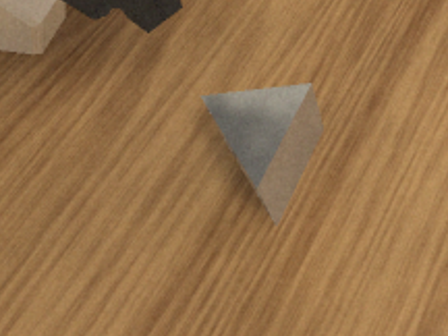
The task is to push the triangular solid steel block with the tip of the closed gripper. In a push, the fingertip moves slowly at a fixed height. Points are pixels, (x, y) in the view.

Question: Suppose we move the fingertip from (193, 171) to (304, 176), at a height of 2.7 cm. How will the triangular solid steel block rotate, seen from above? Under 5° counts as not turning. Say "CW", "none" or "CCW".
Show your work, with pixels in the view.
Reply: In the view, it goes mostly right.
The center of mass is at (266, 143). Projected to the push's height, it's at (261, 131).
The push's line passes below the center of mass.
Pushing right, below the center of mass, turns it counterclockwise.
Answer: CCW
